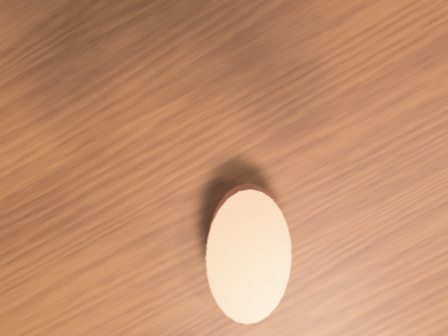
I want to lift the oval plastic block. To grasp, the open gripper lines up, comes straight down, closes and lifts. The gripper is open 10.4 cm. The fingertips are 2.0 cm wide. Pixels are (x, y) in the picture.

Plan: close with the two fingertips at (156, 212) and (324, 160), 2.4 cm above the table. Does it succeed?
No
